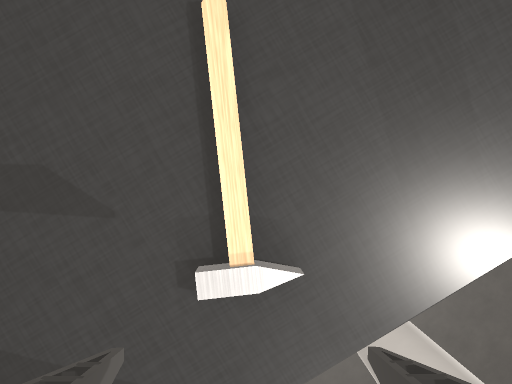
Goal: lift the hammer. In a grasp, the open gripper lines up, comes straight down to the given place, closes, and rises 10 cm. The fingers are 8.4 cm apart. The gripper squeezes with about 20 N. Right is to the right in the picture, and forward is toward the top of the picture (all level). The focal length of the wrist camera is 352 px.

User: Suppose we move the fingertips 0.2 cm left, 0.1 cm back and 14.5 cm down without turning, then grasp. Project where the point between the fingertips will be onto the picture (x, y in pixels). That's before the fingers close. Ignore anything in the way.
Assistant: (245, 263)

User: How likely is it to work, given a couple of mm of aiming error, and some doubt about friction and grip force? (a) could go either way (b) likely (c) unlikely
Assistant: b
